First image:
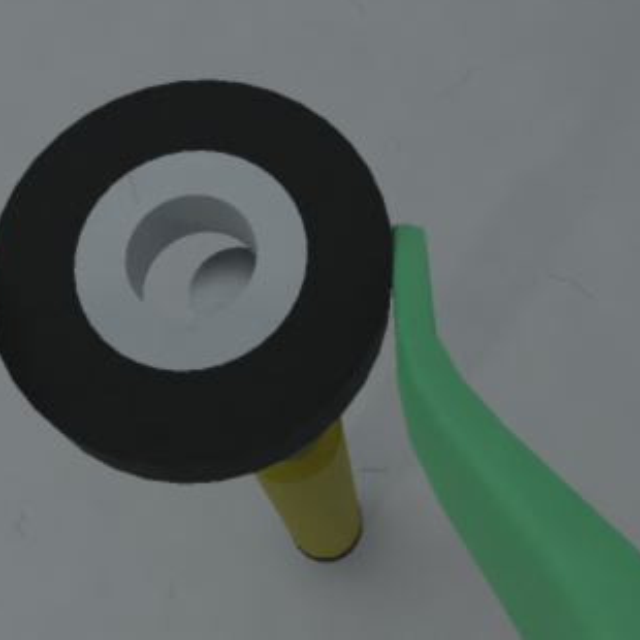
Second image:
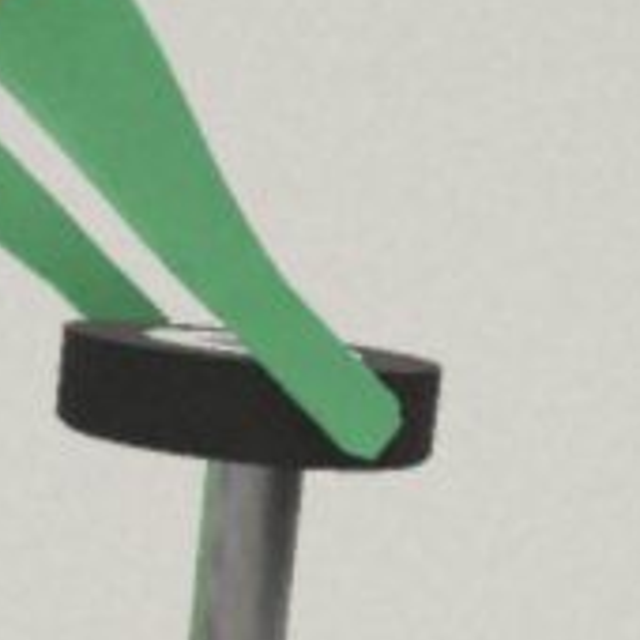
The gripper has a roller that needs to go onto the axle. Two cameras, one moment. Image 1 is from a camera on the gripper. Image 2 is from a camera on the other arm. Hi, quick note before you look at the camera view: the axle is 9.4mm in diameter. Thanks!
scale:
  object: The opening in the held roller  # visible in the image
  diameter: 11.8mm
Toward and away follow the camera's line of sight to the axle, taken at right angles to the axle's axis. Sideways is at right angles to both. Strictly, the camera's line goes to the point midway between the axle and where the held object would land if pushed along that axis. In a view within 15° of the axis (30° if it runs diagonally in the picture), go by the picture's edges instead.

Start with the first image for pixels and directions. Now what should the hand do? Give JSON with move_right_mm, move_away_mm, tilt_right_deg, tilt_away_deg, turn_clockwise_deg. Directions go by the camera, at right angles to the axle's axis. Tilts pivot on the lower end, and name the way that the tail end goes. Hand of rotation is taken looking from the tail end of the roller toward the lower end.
{"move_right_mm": 2.7, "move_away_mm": -1.4, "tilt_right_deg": -1, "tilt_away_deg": 1, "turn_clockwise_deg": 0}
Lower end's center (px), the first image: (204, 289)
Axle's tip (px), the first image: (236, 292)
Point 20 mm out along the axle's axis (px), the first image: (204, 209)
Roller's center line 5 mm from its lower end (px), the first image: (197, 271)
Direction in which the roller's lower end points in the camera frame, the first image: [0.00, 0.49, 0.87]
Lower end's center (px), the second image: (243, 440)
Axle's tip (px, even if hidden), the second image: (256, 452)
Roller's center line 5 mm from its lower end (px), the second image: (249, 388)
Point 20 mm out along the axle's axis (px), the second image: (278, 239)
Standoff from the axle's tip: 0.8 mm
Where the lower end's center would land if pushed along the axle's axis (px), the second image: (242, 448)
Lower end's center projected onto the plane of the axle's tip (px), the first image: (205, 291)

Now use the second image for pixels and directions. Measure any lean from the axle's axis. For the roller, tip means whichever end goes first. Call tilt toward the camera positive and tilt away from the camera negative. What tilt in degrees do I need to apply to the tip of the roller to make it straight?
+2°

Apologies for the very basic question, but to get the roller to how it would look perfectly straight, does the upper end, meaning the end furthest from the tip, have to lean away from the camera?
Yes
